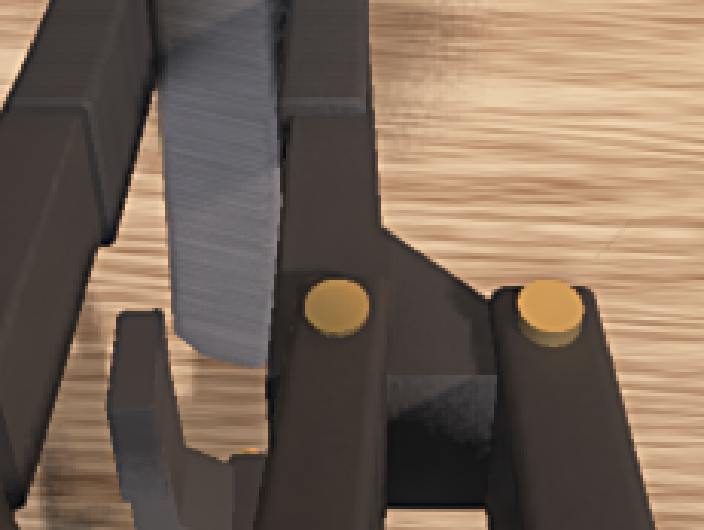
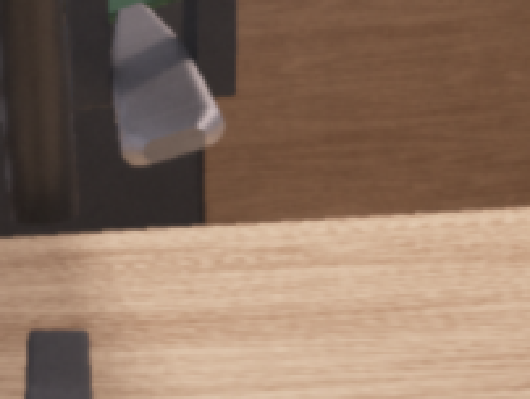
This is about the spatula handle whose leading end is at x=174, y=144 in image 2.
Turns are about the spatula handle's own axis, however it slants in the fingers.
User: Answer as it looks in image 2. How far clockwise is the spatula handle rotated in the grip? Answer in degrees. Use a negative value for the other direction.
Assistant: -14
